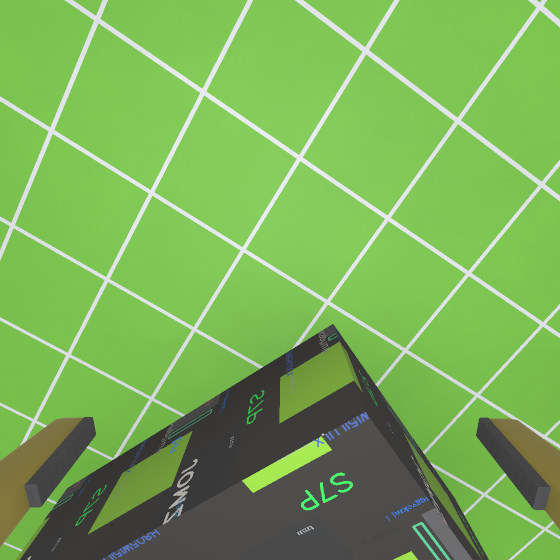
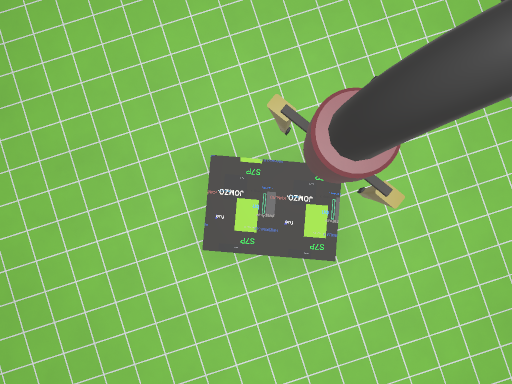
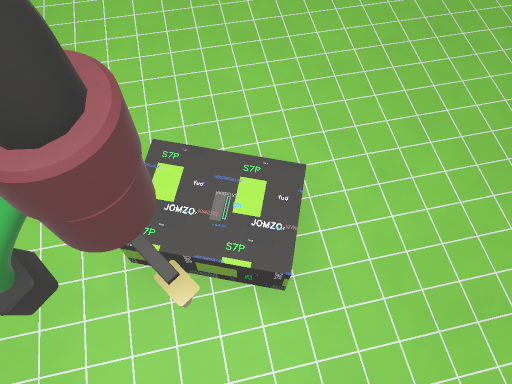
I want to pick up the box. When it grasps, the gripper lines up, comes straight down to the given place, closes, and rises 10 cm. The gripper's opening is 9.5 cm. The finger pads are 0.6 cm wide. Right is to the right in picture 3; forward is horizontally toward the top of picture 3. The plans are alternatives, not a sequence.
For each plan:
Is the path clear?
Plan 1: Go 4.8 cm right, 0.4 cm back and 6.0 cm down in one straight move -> No
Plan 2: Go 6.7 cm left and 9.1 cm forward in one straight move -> No
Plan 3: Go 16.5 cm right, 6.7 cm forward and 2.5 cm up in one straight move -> No
